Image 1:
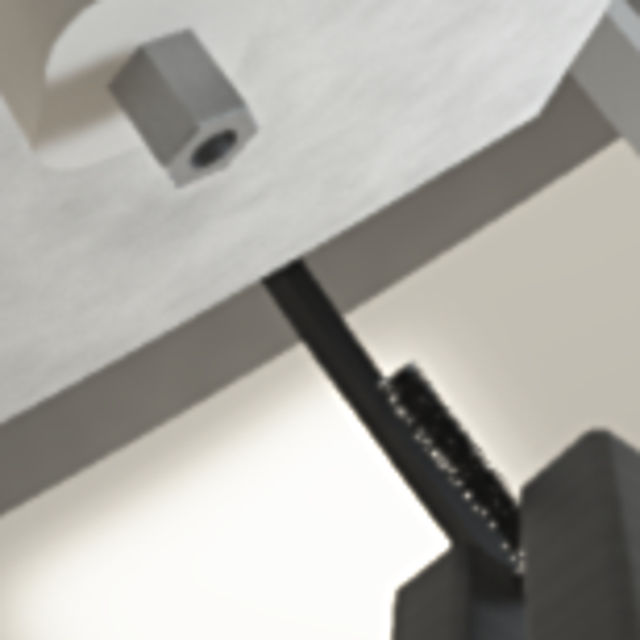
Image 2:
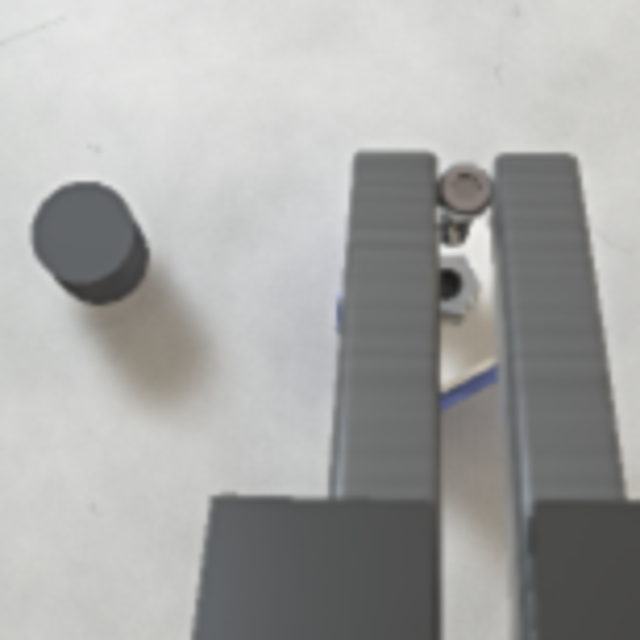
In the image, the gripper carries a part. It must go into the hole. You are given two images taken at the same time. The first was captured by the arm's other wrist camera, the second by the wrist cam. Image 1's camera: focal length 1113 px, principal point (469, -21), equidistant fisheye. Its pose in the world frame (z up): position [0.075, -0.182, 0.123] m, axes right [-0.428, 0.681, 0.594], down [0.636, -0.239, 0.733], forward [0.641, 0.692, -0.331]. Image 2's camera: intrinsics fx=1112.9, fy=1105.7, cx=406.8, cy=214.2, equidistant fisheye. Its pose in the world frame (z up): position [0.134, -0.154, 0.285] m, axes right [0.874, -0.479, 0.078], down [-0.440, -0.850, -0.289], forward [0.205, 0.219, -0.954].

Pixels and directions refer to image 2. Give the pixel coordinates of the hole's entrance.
(446, 284)
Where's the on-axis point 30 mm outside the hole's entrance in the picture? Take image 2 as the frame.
(451, 250)
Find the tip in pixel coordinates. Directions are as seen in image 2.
(452, 234)
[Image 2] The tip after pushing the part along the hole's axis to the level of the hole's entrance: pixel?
(446, 273)
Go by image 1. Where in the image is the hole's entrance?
(213, 149)
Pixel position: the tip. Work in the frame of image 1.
(397, 373)
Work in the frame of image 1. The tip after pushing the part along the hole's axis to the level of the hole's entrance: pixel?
(225, 149)
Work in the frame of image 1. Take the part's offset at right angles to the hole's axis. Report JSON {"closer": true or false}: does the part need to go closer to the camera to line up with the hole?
{"closer": true}
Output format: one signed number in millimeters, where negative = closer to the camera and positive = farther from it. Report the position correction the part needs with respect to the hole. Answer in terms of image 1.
-1.9
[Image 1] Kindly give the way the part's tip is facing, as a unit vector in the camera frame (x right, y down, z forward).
[-0.61, -0.70, 0.38]
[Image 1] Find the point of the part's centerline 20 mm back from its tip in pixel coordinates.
(515, 524)
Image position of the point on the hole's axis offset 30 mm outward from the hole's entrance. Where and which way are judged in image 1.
(374, 361)
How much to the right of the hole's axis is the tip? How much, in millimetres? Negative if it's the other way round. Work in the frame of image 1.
1.0
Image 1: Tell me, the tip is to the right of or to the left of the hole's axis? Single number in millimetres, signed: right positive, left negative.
1.0
